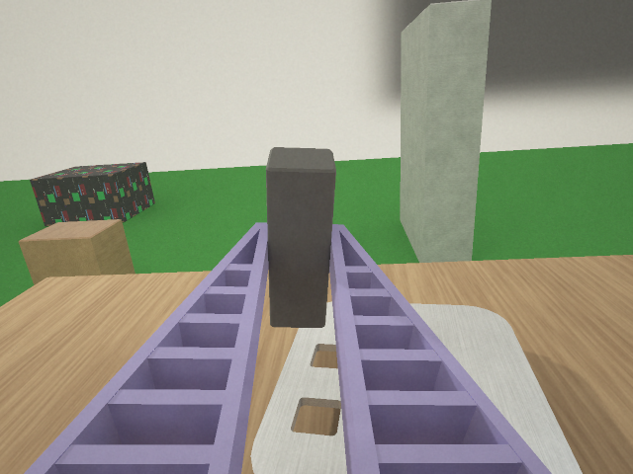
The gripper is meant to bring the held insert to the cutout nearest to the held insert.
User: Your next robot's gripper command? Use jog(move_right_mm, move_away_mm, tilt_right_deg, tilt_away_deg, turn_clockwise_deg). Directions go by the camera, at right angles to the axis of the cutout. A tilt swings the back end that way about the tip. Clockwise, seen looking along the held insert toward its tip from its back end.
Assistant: jog(2.7, 5.3, -5, 11, 12)
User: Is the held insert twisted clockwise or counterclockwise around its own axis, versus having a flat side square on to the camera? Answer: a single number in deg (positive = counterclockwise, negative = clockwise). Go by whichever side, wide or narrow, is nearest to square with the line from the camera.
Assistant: 0.0
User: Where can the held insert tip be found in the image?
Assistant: (298, 310)
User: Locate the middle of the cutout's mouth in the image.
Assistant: (317, 415)
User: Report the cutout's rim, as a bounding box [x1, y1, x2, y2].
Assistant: [289, 396, 342, 436]
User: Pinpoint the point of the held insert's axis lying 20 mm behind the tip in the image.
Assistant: (299, 249)
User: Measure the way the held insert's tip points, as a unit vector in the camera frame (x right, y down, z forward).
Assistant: [-0.04, 0.86, 0.51]
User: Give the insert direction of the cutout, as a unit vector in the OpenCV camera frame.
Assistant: [0.07, 0.93, 0.35]
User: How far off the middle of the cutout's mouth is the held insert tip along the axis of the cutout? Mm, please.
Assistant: 43.4 mm
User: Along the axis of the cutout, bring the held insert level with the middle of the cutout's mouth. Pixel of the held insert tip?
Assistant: (309, 429)
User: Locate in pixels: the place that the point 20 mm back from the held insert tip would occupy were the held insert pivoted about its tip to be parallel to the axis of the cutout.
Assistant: (291, 243)
